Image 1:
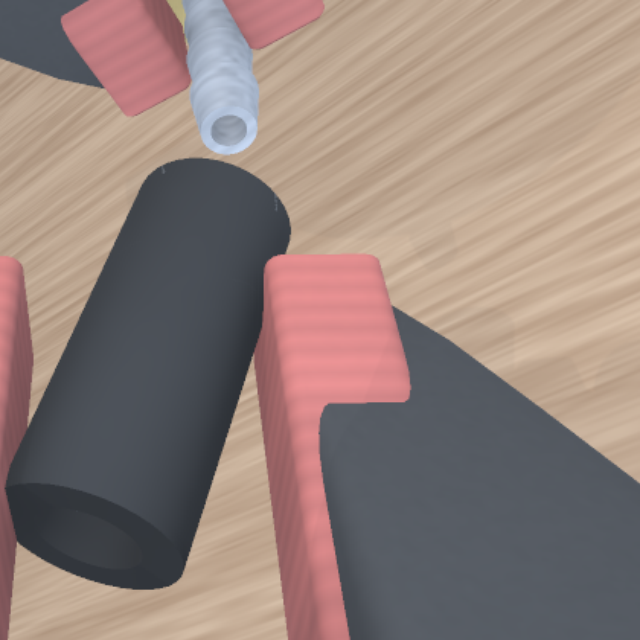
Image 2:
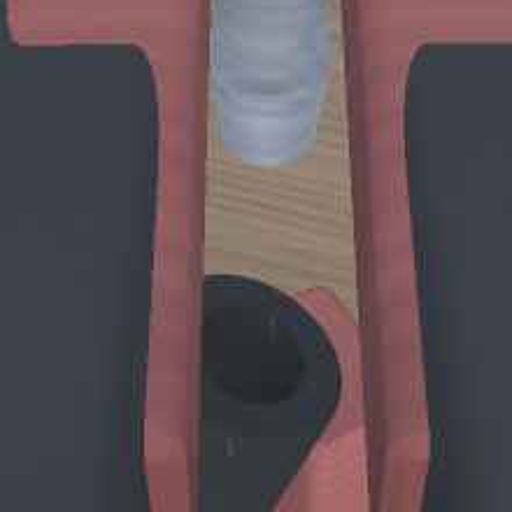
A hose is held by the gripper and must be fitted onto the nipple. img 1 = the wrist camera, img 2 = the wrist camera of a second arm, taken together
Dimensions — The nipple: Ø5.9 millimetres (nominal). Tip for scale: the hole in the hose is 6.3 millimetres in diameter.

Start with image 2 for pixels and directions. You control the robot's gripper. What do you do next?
Tilt the hose's back end 19.3 deg right and 4.7 deg away from the camera, pivoting on its leading end. Shift the hose 0.6 mm right and 3.2 mm away from the camera. Then push it straight on.
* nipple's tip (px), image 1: (228, 130)
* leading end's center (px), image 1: (214, 217)
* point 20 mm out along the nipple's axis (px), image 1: (250, 302)
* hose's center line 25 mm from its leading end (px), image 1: (89, 532)
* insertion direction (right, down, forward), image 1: [-0.01, -0.73, 0.69]
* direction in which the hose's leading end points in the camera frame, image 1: [0.31, -0.76, 0.57]
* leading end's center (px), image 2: (249, 353)
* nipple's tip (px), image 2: (268, 130)
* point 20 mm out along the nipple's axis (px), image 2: (260, 367)
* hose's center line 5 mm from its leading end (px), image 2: (218, 408)
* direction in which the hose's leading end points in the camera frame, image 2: [0.34, -0.76, -0.55]
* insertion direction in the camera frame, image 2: [0.01, -0.77, -0.64]
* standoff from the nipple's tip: 14.0 mm
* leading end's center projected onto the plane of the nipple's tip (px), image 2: (253, 179)
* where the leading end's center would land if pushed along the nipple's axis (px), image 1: (203, 105)

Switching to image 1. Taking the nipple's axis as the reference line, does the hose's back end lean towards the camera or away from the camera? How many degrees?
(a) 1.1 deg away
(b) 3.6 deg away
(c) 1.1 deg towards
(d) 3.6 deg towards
b

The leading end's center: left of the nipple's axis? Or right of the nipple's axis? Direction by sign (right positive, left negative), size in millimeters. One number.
-1.8

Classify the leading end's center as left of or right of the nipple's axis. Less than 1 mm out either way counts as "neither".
left
